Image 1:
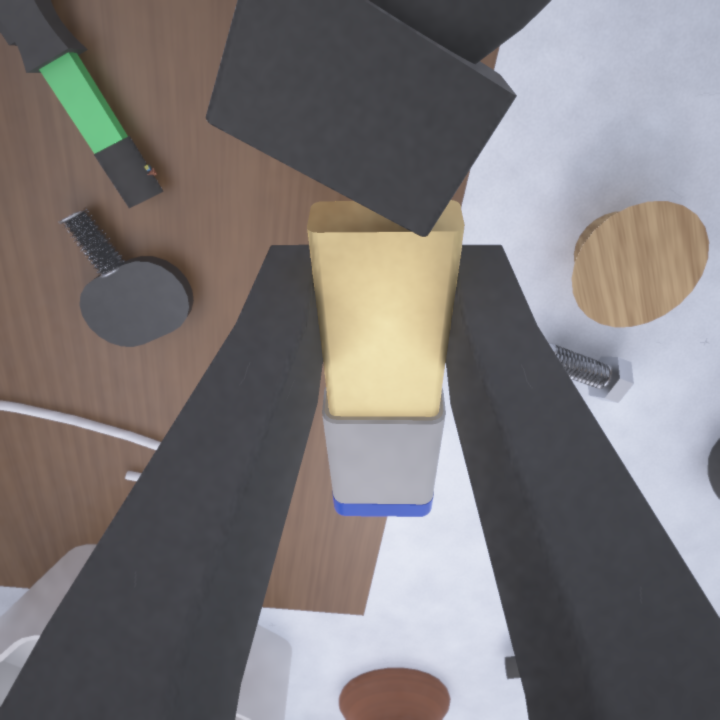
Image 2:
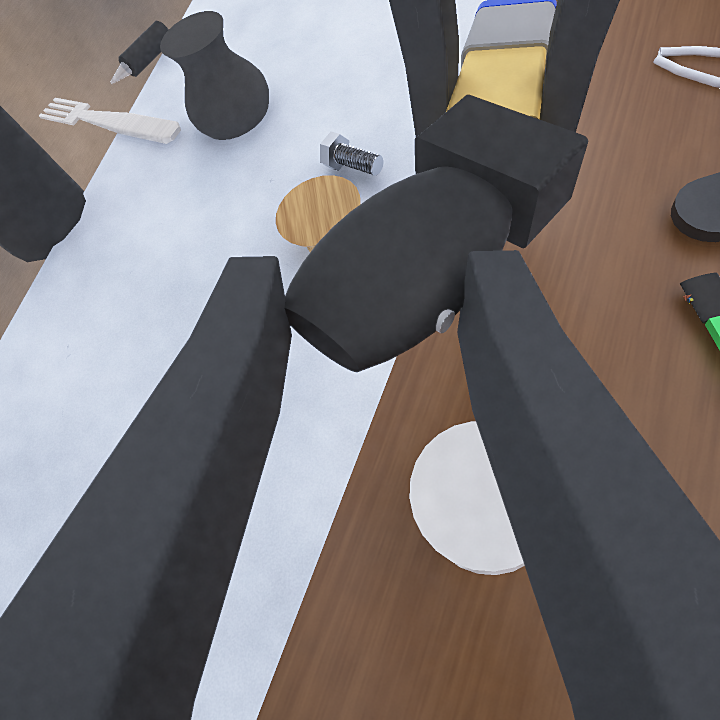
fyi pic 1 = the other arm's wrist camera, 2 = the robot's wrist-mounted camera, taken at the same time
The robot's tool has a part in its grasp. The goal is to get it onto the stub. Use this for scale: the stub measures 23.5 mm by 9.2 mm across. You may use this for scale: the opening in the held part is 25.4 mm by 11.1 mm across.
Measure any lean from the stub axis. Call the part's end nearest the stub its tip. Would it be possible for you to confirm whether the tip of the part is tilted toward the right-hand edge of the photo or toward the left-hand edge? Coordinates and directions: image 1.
It is tilted toward the left-hand edge.

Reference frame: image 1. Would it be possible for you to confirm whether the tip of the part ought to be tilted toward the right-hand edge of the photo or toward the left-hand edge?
It ought to be tilted toward the right-hand edge.

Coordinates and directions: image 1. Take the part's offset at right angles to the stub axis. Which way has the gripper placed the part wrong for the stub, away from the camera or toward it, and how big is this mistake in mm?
Toward the camera, 1.1 mm.

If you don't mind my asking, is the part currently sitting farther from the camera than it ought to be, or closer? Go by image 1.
closer

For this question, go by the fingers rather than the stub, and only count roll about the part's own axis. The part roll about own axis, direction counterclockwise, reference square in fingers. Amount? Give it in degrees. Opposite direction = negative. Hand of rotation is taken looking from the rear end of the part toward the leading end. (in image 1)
+7

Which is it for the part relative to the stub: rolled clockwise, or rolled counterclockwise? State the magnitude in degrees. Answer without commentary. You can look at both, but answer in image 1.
clockwise, 6°

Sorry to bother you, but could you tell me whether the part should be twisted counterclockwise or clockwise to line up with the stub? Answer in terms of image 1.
Counterclockwise

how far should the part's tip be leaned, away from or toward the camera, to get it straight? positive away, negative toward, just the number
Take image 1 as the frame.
+5°

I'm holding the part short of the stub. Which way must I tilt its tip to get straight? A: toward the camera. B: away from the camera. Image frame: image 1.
B

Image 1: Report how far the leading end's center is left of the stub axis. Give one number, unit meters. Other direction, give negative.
+0.0078

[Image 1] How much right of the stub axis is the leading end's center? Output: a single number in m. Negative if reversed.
-0.0078
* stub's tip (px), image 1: (385, 215)
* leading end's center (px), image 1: (330, 164)
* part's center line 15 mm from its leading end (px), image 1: (381, 51)
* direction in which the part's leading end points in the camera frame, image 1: [-0.45, 0.68, 0.58]
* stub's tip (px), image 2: (488, 135)
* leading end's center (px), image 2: (518, 146)
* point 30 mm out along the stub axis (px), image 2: (473, 202)
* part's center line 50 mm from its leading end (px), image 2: (379, 280)
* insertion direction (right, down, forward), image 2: [0.27, -0.75, 0.60]
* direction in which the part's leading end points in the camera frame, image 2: [0.66, -0.68, 0.32]
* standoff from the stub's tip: 0.0089 m
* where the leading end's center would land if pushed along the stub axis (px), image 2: (521, 128)
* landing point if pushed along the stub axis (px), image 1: (334, 221)

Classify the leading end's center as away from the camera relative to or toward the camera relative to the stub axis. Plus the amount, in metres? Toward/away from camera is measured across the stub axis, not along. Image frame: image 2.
toward, 0.0024 m

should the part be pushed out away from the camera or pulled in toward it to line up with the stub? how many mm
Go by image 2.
pushed out away from the camera, 2.4 mm
